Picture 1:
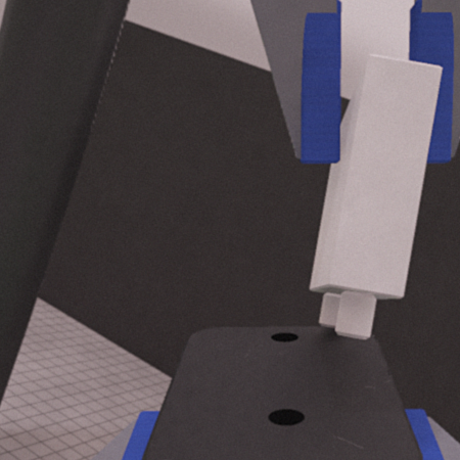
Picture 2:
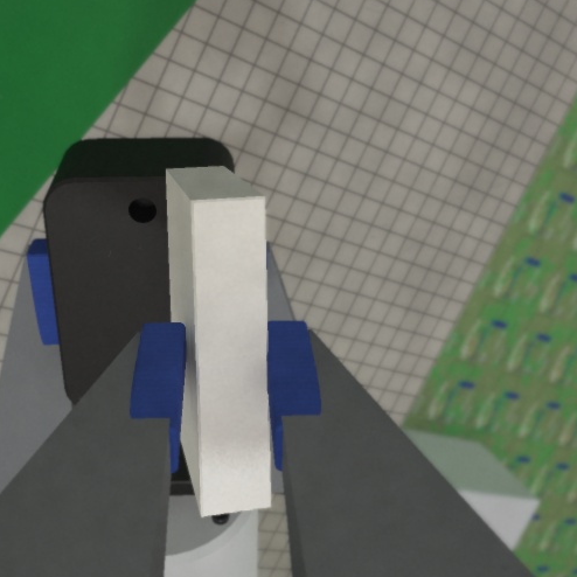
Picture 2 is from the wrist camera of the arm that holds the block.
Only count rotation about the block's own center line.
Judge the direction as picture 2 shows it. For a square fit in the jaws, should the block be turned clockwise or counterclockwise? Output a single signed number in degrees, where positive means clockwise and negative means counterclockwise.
1

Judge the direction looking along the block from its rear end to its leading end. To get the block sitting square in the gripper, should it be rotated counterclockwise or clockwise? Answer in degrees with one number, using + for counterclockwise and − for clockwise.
-1

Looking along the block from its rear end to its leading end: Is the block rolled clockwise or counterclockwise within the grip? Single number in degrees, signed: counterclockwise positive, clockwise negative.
1
